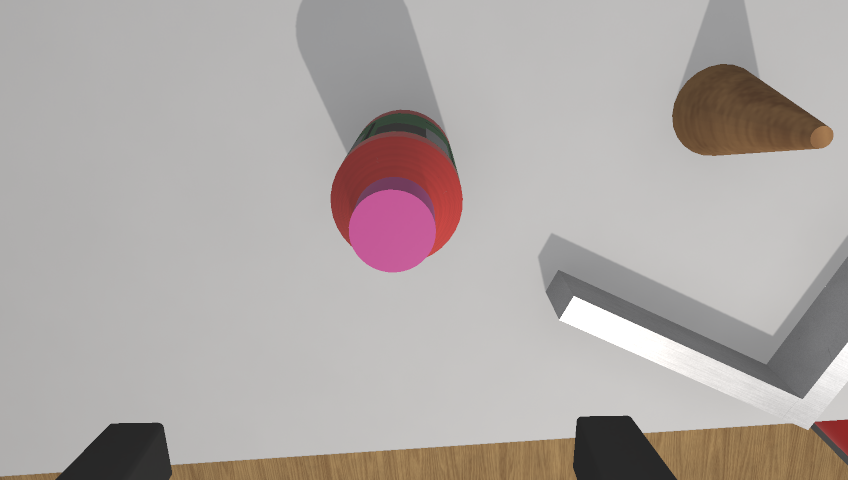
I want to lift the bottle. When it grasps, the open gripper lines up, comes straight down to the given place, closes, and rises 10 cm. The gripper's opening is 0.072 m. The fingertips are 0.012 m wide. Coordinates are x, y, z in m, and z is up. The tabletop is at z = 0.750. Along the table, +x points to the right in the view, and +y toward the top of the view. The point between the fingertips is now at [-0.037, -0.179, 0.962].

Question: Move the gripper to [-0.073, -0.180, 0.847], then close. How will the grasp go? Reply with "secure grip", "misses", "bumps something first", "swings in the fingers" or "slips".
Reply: bumps something first
